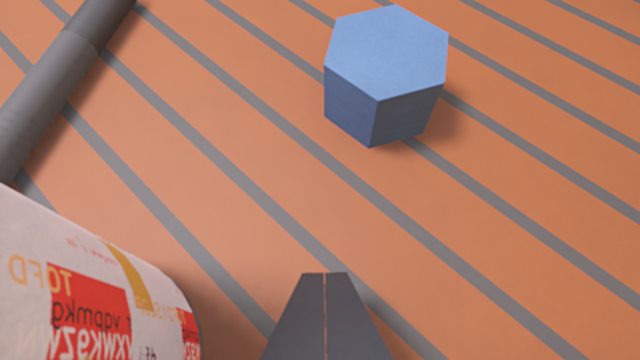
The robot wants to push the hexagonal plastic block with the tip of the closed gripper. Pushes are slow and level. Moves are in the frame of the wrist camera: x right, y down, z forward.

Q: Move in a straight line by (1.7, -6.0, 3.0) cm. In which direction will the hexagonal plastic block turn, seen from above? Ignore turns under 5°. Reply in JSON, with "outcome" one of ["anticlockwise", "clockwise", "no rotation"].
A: {"outcome": "no rotation"}
